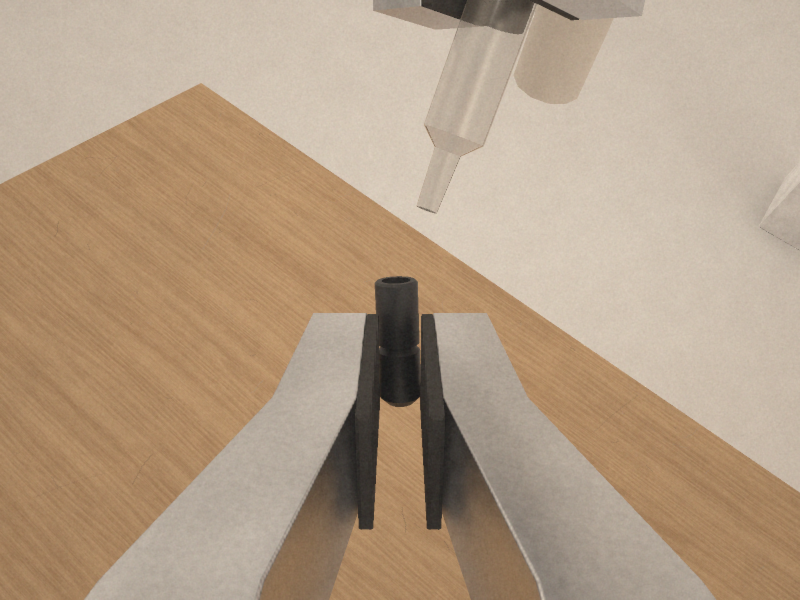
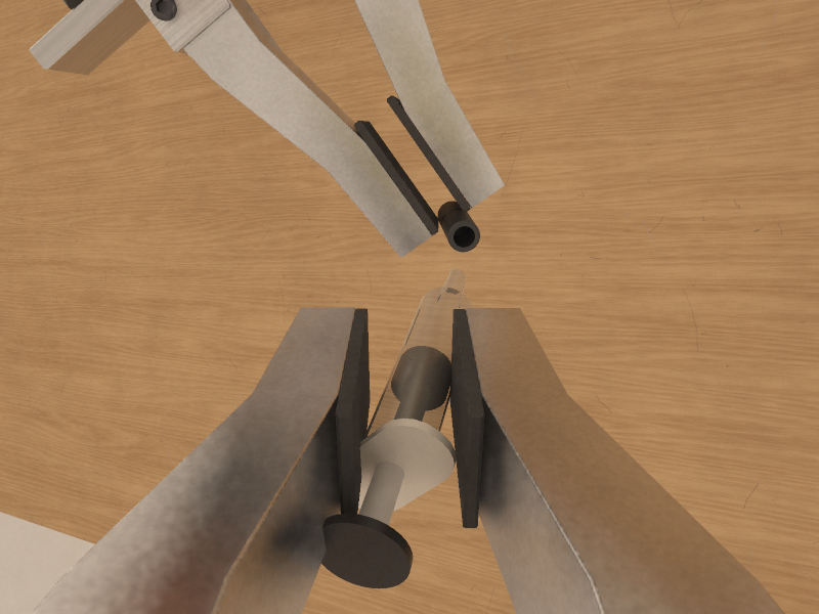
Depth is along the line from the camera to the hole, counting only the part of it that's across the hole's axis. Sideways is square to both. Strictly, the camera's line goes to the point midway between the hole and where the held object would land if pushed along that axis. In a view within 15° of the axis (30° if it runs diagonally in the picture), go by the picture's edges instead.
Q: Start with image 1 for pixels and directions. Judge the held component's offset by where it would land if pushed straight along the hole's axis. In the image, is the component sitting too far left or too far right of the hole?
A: Right

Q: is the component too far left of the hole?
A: no

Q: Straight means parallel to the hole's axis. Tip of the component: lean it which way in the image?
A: Right

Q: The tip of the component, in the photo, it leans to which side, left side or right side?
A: left

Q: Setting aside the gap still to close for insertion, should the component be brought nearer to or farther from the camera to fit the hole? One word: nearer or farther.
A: nearer
